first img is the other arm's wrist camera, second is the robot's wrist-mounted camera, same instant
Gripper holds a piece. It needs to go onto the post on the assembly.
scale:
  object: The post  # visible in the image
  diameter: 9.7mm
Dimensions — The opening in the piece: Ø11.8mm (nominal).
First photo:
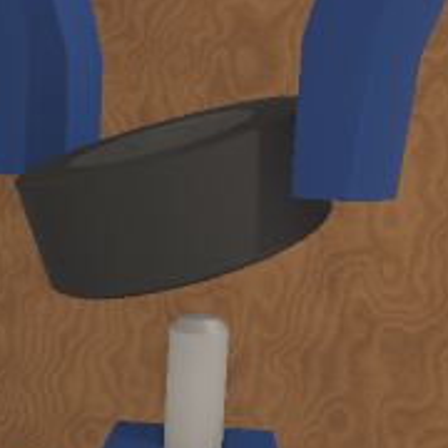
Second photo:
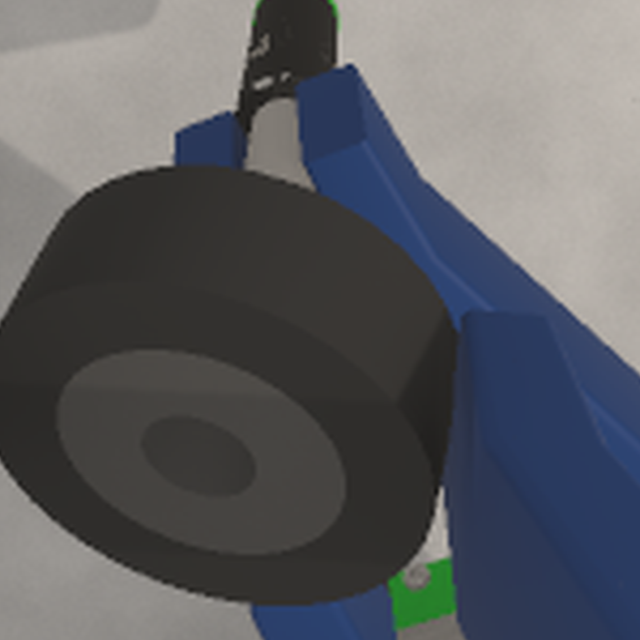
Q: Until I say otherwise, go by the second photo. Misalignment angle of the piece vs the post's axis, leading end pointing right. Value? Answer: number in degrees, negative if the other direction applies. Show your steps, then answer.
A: Leading end at (246, 329)
10 mm back along its center line: (219, 399)
If it were straight, that would be at (239, 379)
The difference has a component of 17.7 px left
At about 9.78 px/mm, that's 17.7 / 9.78 = 1.8 mm
Its rear end leans asin(1.8 / 10) = 10° that way, so its leading end points right
Final answer: 10
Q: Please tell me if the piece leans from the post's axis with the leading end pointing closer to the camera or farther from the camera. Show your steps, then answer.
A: Leading end at (246, 329)
10 mm back along its center line: (219, 399)
If it were straight, that would be at (239, 379)
The difference has a component of 26.0 px farther from the camera
At about 8.5 px/mm, that's 26.0 / 8.5 = 3.1 mm
Its rear end leans asin(3.1 / 10) = 18° that way, so its leading end points closer to the camera
Final answer: closer
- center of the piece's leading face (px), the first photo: (191, 241)
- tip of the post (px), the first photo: (199, 316)
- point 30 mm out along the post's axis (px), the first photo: (210, 131)
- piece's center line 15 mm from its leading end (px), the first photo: (165, 152)
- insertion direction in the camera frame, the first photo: [-0.06, 0.99, 0.13]
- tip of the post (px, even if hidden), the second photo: (270, 271)
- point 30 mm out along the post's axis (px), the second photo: (254, 418)
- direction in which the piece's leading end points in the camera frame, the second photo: [0.26, -0.56, 0.78]
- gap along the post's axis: 12.2 mm
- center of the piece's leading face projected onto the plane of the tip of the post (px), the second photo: (252, 276)
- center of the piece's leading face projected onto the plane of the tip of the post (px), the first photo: (187, 315)
